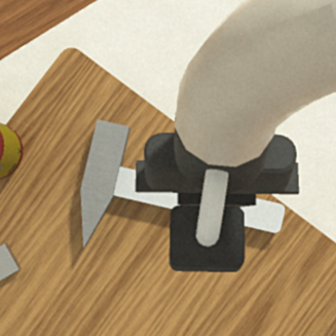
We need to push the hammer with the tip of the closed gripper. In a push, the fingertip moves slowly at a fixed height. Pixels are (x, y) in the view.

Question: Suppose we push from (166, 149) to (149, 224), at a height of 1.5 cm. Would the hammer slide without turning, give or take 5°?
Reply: No
